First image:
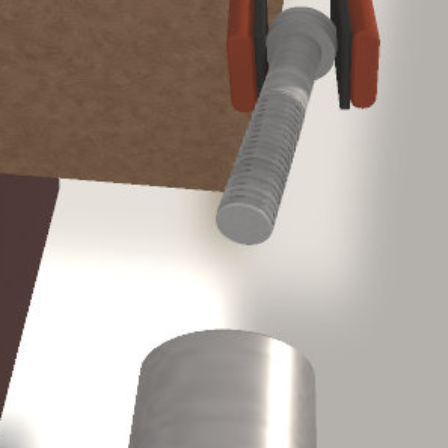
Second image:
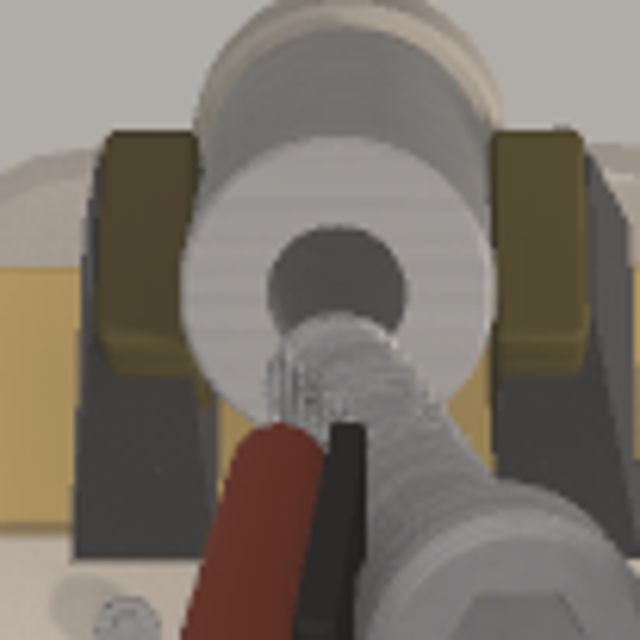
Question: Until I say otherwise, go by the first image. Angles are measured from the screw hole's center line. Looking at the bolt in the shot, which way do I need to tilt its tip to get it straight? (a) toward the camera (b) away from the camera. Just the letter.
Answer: b

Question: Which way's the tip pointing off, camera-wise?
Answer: Toward the camera.

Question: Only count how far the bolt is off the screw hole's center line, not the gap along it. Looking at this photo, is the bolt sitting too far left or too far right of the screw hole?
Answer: It's sitting too far right.

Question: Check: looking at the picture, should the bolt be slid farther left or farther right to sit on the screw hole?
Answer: Farther left

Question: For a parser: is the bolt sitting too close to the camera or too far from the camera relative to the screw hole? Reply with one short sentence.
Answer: It is too far from the camera.

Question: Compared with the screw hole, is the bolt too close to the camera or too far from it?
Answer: Too far

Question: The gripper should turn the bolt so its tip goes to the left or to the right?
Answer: So the tip goes to the right.
